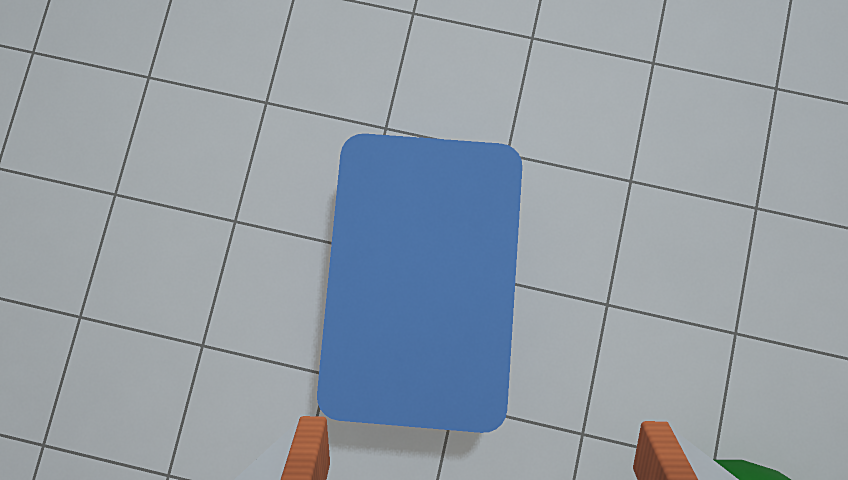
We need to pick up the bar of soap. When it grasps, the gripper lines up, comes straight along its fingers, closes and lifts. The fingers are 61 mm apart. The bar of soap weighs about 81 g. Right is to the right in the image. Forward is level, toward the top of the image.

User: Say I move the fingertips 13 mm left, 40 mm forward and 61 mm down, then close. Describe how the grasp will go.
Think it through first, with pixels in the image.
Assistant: Open fingertips: [324, 263] and [521, 265]
Their height above the table: 8 mm
Way in: clear.
The fingers overlap it by 21 mm from their tips.
Width at the pads: 53 mm
Once gripped, the pads press on it head-on.
Weight: about 81 g
Center of mass: [422, 280]
The pads can hold that.
Answer: It's held firmly, and lifts cleanly.
